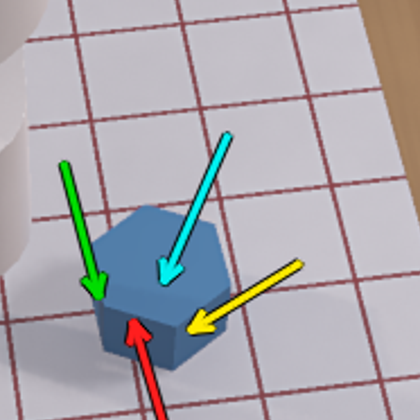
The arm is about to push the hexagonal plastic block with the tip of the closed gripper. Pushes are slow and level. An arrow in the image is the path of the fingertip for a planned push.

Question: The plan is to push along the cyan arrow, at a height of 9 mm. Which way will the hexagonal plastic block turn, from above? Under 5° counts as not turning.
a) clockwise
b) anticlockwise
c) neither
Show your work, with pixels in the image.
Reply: The push goes from (227, 136) to (164, 281).
In the image, it goes mostly down.
The center of mass is at (158, 287). Projected to the push's height, it's at (158, 295).
The push's line passes through the center of mass.
Pushing down, through the center of mass, slides it with almost no turn.
Answer: c
